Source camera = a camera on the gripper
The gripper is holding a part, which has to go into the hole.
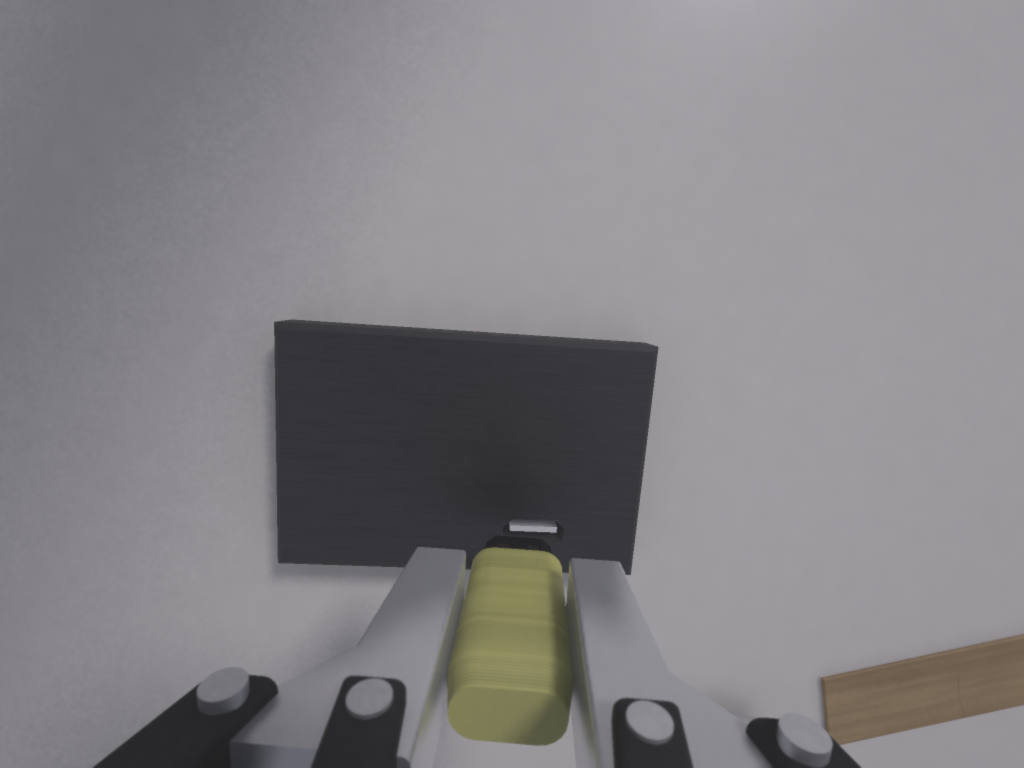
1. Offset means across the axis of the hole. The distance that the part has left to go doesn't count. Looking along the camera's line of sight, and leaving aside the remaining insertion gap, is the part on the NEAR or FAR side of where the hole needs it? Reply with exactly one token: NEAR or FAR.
NEAR

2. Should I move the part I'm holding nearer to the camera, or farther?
I should move it farther.

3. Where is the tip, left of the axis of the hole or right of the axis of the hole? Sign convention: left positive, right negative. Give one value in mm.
4.0

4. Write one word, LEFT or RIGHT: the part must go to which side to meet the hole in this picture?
RIGHT

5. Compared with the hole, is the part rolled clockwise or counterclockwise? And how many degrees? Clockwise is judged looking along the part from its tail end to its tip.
counterclockwise, 1°

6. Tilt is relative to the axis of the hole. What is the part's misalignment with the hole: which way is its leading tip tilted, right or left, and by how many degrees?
Right, 6 degrees

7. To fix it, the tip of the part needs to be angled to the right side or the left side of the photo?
It needs to be angled to the left side.
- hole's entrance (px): [533, 530]
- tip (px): [518, 546]
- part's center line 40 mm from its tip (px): [509, 694]
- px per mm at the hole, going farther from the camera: 3.9
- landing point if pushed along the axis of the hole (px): [515, 525]
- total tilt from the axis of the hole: 6°
